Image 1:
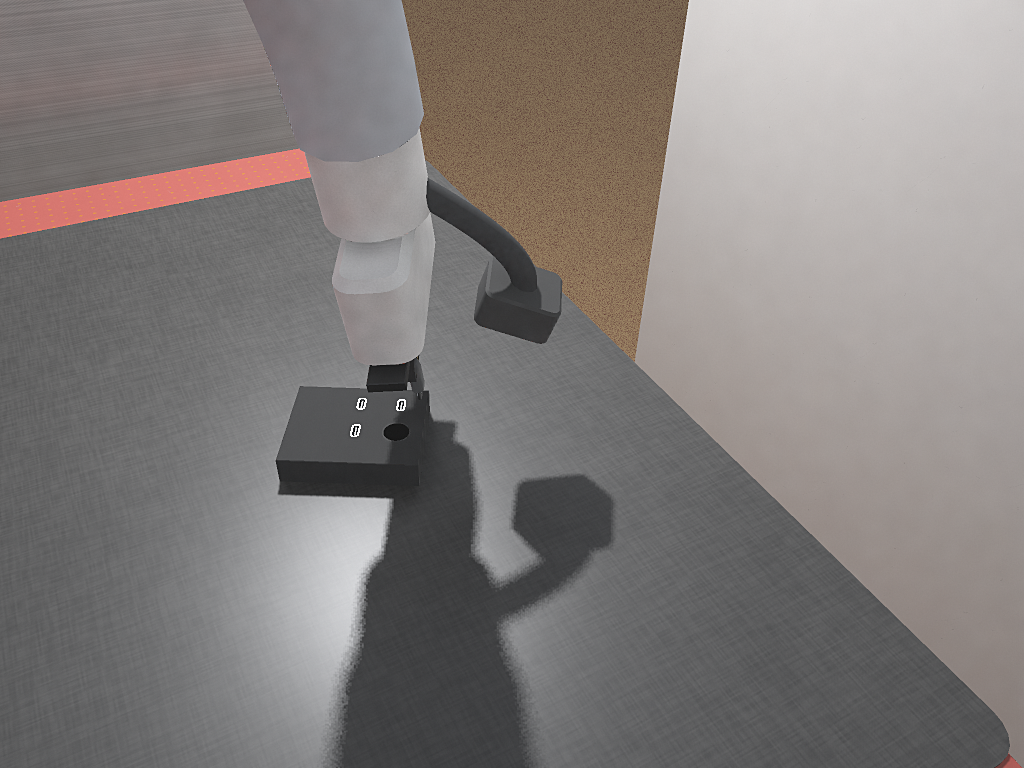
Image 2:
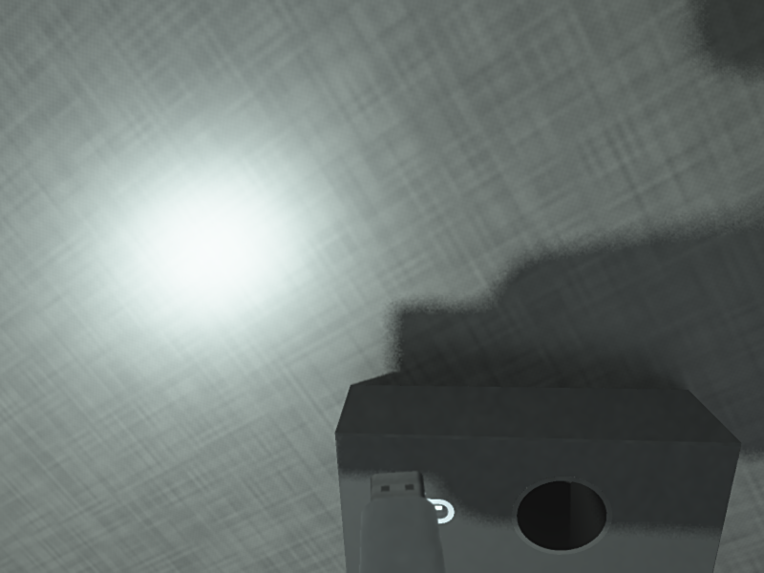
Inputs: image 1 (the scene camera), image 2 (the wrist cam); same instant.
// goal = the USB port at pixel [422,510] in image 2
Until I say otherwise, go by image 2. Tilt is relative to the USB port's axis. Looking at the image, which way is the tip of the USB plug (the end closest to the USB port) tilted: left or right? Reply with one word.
left
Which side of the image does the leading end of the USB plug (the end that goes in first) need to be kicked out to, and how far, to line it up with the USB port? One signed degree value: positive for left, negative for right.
-7°
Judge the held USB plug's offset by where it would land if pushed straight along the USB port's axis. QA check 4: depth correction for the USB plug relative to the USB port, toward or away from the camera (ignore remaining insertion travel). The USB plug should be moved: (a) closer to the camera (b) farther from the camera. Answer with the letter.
b
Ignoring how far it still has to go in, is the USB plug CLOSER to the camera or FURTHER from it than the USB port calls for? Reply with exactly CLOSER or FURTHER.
CLOSER
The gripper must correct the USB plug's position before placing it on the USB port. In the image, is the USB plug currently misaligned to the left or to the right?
To the left
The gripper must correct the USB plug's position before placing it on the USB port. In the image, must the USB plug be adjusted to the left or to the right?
To the right
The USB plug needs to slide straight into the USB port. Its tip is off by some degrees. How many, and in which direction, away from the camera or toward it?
6 degrees, toward the camera.
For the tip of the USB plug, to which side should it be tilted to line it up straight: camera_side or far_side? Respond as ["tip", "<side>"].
["tip", "far_side"]
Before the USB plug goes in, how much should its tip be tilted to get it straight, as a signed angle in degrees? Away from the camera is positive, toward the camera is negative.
+6°
